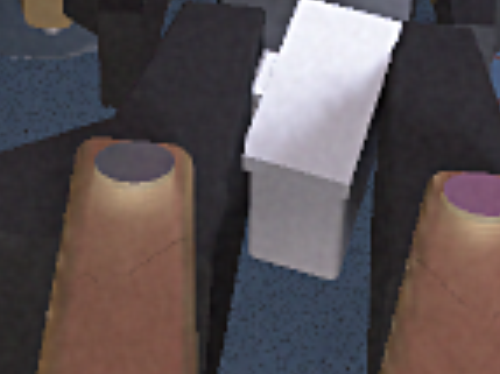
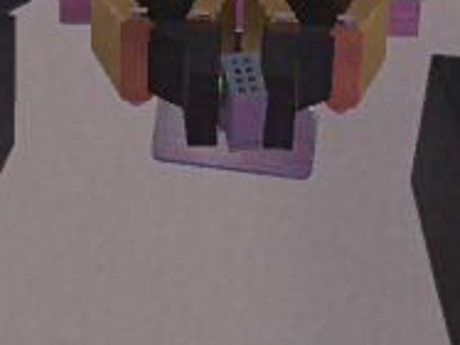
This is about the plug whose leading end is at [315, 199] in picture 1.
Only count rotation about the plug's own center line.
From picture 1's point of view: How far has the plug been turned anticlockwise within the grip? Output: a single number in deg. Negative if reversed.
-11.8
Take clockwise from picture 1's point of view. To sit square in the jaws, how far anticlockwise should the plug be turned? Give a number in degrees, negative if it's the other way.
11.8
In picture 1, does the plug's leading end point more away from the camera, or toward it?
Away
